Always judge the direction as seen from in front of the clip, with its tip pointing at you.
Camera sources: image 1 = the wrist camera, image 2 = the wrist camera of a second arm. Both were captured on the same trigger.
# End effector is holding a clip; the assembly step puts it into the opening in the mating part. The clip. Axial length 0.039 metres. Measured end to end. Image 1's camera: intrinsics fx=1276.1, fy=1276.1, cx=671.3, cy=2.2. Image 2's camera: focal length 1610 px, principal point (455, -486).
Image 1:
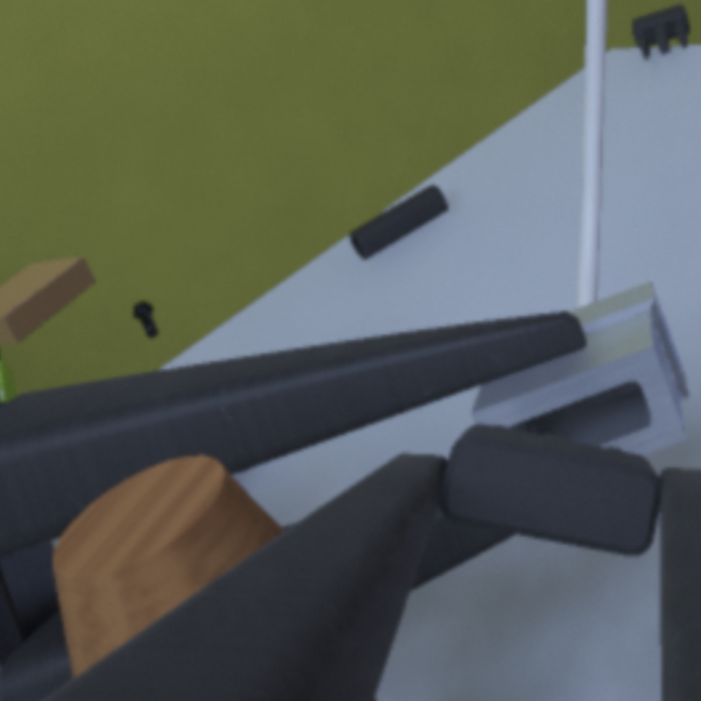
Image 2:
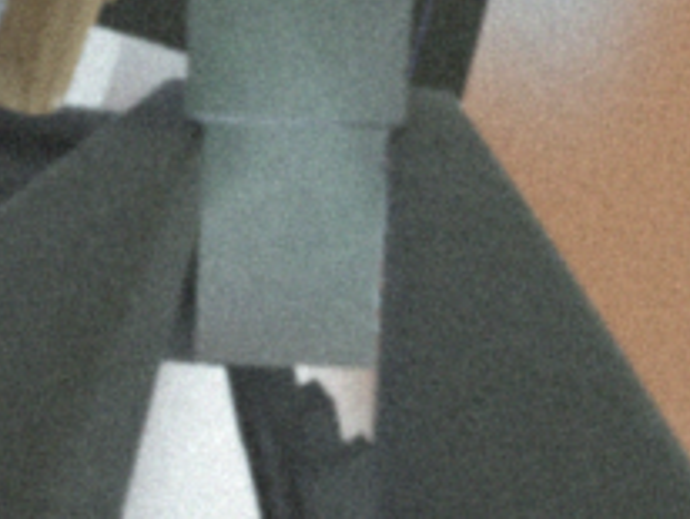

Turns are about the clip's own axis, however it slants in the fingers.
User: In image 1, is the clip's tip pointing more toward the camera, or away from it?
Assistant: Away
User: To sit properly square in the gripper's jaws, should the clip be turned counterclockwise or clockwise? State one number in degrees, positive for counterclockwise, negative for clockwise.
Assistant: -8
